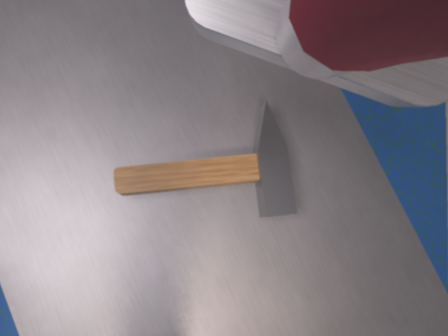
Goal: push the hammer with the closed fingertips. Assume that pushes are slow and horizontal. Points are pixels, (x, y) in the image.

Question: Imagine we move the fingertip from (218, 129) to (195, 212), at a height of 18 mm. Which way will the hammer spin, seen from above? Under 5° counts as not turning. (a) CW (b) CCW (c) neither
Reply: b
